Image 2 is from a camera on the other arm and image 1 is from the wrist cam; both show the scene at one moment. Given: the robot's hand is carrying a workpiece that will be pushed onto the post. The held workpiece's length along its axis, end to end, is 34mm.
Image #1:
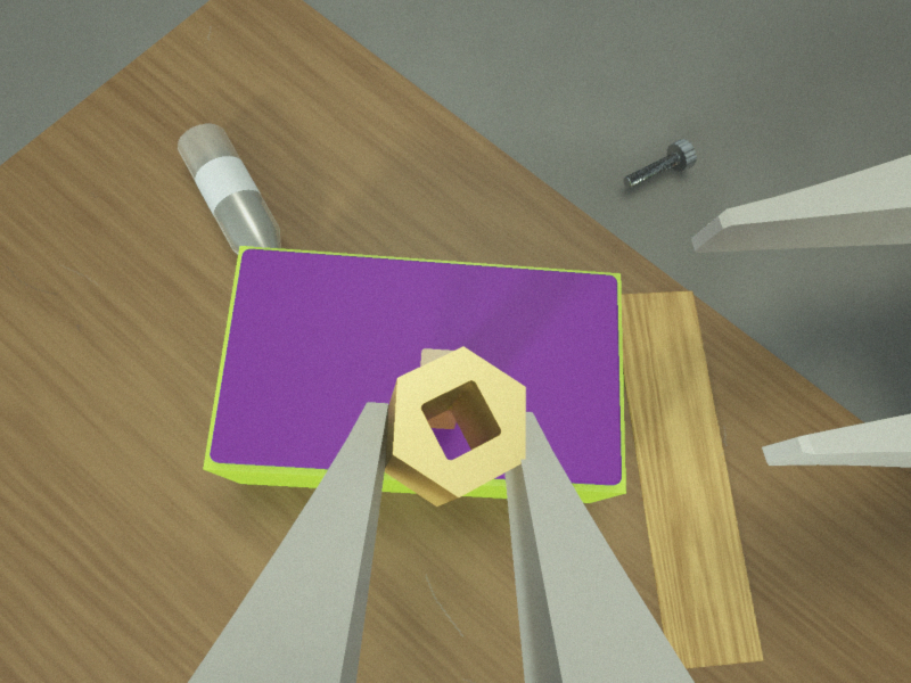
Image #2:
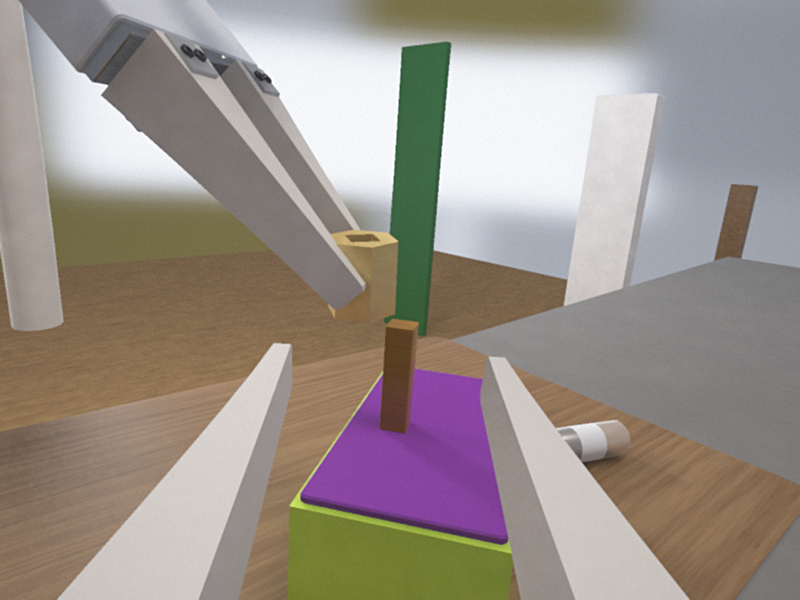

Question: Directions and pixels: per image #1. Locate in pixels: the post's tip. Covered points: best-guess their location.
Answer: (443, 372)

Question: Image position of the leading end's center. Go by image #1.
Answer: (439, 443)

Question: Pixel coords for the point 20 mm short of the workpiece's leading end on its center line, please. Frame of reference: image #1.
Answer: (451, 430)

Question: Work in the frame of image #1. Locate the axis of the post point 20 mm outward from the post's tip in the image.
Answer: (447, 351)

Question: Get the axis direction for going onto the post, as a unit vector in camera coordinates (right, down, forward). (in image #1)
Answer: [-0.07, 0.30, 0.95]

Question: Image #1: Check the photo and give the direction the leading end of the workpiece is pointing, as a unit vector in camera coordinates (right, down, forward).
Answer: [-0.17, 0.28, 0.94]

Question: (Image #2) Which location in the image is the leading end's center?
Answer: (361, 310)

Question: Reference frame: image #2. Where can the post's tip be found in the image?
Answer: (402, 324)

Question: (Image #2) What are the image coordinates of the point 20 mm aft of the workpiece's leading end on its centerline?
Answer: (361, 268)

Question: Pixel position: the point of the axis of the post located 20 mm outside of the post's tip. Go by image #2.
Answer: (405, 281)

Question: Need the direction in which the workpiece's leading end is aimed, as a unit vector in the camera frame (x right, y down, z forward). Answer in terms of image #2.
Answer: [-0.04, 0.94, 0.35]

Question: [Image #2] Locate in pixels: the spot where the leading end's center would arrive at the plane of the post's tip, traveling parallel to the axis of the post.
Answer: (360, 318)

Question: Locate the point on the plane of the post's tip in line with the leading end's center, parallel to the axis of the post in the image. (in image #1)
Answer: (438, 445)

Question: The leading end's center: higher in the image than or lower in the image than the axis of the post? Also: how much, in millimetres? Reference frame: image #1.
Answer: 19.7 mm lower

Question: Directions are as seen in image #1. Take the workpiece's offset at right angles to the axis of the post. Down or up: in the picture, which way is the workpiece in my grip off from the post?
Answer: down

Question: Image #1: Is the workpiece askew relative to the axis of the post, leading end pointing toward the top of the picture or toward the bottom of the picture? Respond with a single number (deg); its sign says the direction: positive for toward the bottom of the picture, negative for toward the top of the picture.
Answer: 0

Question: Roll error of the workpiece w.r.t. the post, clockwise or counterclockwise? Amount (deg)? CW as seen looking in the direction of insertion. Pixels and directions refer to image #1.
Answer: 31 deg counterclockwise

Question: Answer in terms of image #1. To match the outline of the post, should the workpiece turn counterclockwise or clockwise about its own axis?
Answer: clockwise

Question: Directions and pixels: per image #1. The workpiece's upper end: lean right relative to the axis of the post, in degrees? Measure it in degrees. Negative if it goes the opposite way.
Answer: 6

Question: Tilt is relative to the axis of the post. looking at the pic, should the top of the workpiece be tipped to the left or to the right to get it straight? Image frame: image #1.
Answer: left
